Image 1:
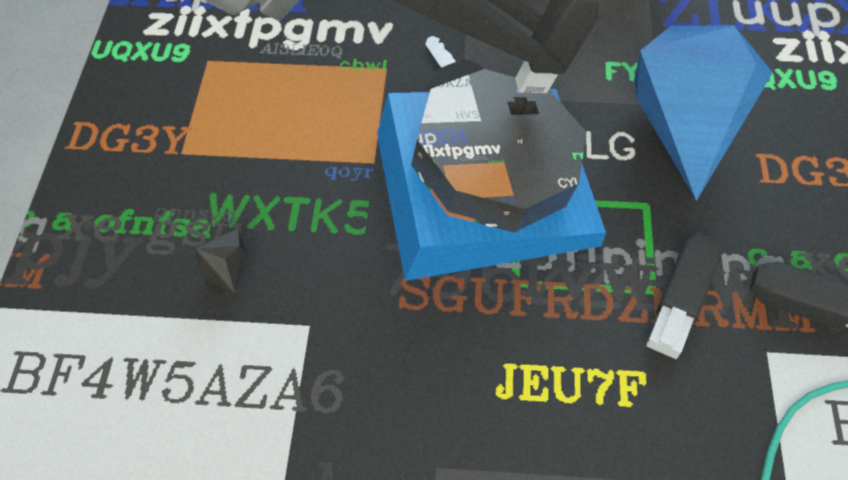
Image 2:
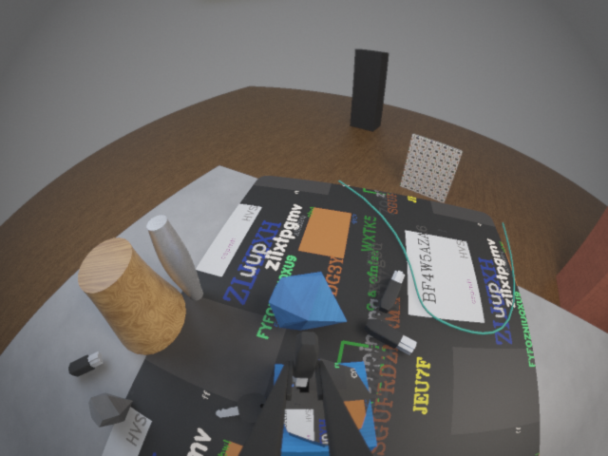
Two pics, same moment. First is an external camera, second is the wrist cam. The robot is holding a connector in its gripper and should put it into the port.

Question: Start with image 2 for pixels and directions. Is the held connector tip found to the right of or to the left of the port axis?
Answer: Left
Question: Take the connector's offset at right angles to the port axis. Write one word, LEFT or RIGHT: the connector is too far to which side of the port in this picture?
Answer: LEFT
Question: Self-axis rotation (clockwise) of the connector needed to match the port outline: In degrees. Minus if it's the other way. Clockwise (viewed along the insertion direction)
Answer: 0
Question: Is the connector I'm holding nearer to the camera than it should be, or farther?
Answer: It's farther than it should be.
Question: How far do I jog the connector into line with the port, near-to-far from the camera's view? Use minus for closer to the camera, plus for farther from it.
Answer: -0.9 mm
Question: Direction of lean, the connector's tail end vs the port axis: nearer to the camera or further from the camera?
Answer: Further
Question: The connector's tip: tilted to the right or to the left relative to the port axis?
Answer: Left
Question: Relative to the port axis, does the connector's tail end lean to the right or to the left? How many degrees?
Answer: Right, 5°
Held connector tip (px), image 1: (530,86)
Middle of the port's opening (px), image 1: (523,107)
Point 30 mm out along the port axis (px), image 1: (544,52)
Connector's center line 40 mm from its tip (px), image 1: (571,14)
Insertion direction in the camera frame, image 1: [-0.17, 0.53, 0.83]
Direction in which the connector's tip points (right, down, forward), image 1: [-0.25, 0.45, 0.86]
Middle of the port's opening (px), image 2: (304,385)
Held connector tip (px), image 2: (300,379)
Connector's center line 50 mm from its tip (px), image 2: (308,338)
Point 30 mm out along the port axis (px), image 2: (304,368)
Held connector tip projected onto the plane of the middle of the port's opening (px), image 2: (301,384)
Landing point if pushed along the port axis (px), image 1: (524,103)
